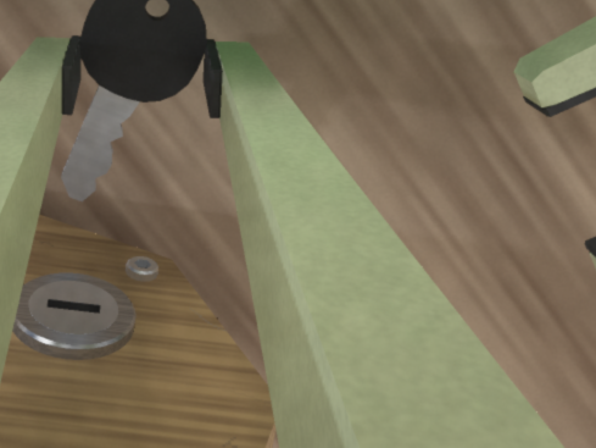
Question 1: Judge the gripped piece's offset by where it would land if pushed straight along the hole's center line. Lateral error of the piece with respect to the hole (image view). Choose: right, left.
Left
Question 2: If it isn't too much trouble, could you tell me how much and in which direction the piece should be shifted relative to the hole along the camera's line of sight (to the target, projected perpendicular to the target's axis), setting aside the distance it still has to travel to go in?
21.5 mm toward the camera
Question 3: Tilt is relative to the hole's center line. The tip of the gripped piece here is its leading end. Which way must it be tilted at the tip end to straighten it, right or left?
right
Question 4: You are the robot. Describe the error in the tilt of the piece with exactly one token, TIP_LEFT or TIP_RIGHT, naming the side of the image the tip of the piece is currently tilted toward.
TIP_LEFT
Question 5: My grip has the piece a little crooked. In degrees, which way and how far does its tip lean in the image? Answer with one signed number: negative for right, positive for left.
14°
